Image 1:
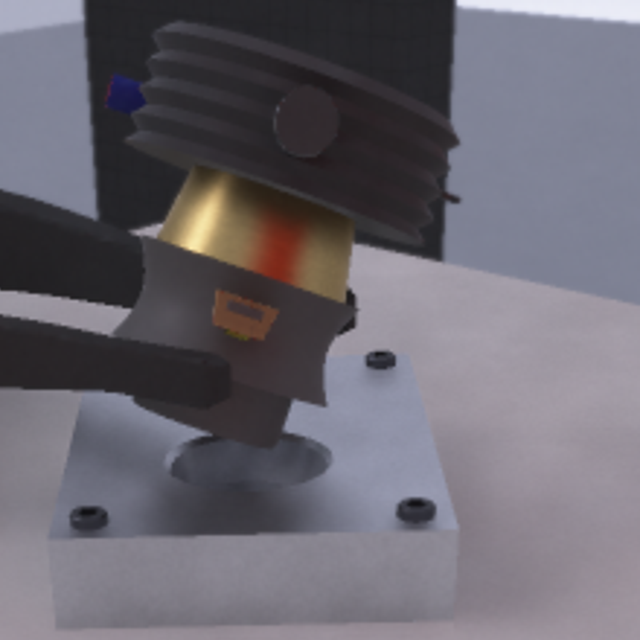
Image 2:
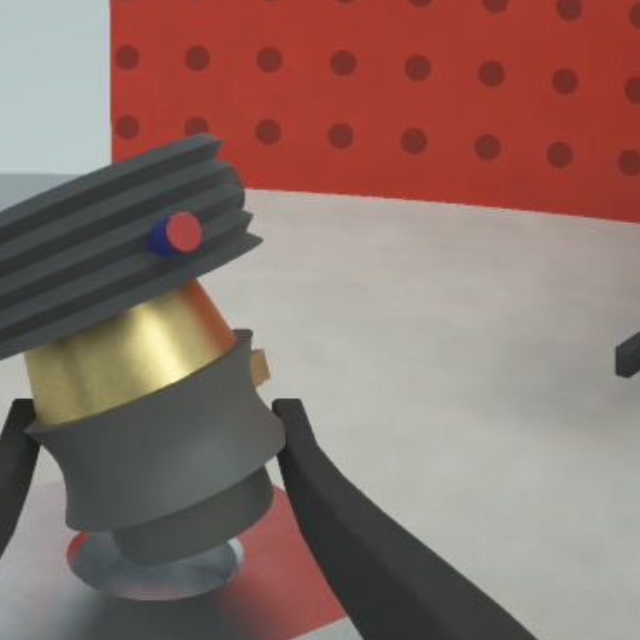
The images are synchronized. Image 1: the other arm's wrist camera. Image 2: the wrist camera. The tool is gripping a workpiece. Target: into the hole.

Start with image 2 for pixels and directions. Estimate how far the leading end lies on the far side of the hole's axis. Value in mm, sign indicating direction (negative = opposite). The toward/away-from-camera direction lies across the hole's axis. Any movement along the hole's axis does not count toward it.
-4.0

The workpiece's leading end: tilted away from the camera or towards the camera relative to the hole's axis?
Towards
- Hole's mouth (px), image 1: (248, 459)
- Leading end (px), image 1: (203, 424)
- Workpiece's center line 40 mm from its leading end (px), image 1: (289, 149)
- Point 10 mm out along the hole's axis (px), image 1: (247, 395)
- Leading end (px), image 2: (198, 525)
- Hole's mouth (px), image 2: (155, 552)
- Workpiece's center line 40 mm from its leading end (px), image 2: (86, 260)
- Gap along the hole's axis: 6.8 mm
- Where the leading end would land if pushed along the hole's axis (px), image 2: (197, 566)
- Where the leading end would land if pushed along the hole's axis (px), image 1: (204, 467)

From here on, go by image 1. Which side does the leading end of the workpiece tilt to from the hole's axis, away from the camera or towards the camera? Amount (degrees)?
Towards, 15 degrees

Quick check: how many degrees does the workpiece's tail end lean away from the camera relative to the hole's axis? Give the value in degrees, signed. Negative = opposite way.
15
